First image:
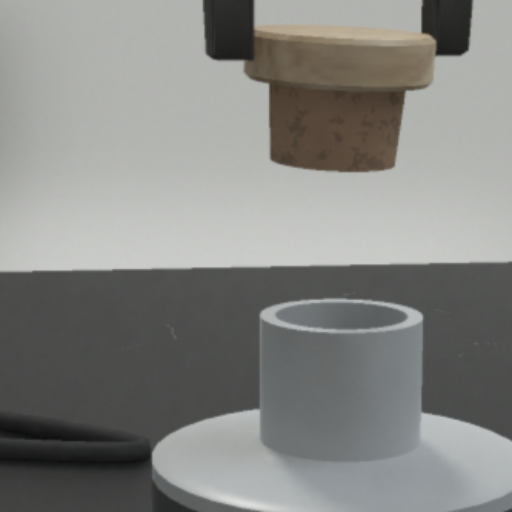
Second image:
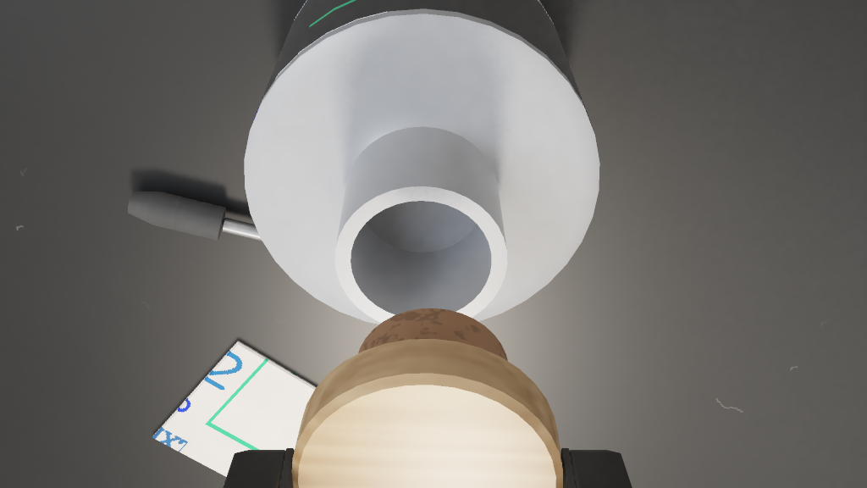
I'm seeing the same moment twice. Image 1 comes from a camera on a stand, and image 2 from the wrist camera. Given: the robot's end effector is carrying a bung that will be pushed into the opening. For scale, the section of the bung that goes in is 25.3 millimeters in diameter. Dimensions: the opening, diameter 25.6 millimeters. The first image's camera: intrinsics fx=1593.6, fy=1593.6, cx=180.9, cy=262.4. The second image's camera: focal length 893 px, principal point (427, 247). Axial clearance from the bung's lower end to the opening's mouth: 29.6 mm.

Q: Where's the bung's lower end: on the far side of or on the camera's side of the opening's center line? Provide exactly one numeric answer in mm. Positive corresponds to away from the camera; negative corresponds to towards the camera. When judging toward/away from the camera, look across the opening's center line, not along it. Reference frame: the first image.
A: +0.1
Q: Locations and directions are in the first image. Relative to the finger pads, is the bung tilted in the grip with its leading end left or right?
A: Left
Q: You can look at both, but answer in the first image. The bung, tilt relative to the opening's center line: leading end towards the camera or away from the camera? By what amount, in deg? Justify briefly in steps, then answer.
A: If it were straight, the bung would be seen about 84° from end-on
It's seen about 81° from end-on
Its back end leans 84 - 81 = 3° towards the camera, so its leading end points away from the camera
Final answer: Away, 3 deg
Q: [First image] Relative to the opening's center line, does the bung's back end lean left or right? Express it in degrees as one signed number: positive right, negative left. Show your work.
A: Leading end at (332, 161)
20 mm back along its center line: (339, 55)
If it were straight, that would be at (333, 55)
The difference has a component of 5.6 px right
At about 5.38 px/mm, that's 5.6 / 5.38 = 1.0 mm
Its back end leans asin(1.0 / 20) = 3° that way, so its leading end points left
Final answer: +3
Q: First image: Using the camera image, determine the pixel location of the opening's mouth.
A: (341, 315)
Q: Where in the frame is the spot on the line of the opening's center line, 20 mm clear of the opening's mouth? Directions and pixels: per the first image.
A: (342, 212)
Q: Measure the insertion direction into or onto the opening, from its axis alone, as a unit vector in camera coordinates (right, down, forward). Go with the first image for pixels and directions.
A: [0.01, 0.98, 0.18]
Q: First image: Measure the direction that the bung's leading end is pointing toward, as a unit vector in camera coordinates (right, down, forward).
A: [-0.04, 0.98, 0.21]
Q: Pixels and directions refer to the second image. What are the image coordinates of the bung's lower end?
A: (432, 372)
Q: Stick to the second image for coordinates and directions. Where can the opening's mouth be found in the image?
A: (421, 262)
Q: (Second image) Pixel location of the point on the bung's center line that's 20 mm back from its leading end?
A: (427, 463)
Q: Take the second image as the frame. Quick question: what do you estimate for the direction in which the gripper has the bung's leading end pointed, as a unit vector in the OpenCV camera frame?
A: [0.03, -0.49, 0.87]
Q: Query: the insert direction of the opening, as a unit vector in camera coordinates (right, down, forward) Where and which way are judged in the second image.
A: [0.00, -0.53, 0.85]
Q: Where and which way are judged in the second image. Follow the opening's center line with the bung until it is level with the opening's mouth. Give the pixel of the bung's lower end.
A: (431, 266)
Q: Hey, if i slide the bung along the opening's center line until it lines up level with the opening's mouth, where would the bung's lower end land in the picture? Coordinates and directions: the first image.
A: (330, 315)
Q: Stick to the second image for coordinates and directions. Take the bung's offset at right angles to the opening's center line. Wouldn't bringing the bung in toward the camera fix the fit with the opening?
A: Yes
